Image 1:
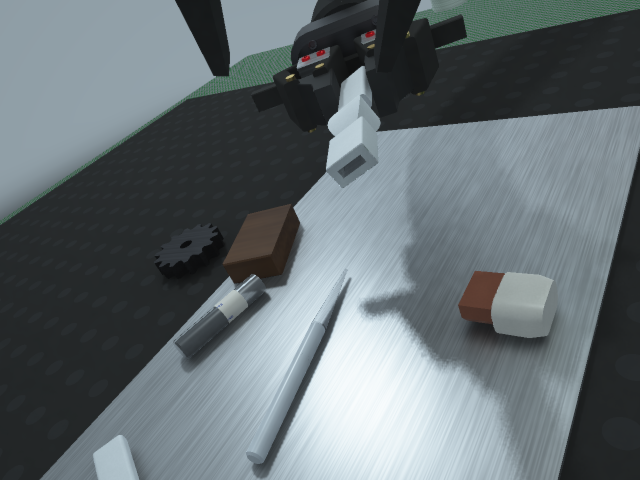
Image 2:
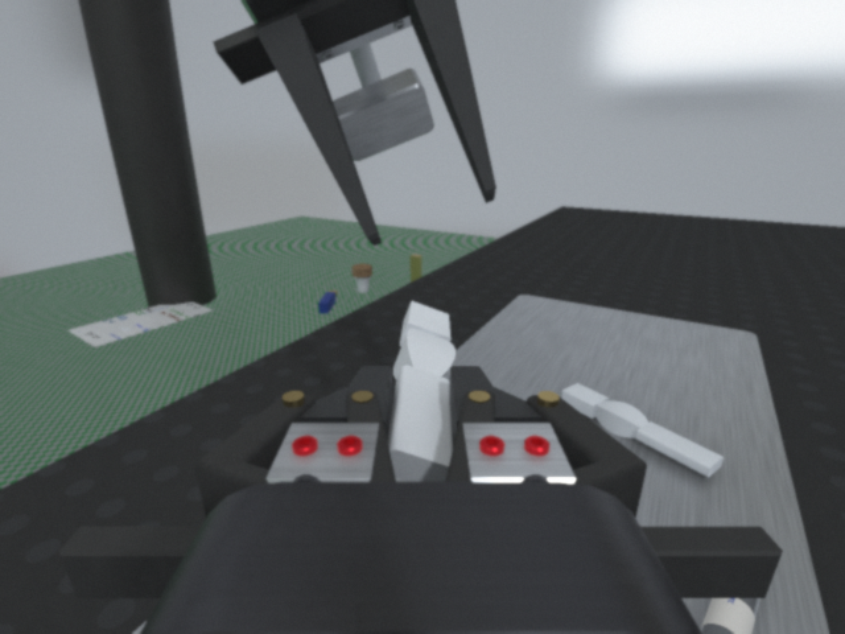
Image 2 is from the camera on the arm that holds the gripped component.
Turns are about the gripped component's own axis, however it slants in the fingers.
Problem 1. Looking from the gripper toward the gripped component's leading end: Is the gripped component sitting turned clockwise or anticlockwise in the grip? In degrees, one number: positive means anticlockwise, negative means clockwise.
-21
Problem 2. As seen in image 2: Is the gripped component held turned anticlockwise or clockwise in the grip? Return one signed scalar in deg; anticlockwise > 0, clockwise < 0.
-21
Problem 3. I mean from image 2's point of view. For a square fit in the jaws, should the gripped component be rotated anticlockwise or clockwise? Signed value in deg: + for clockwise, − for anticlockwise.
-21
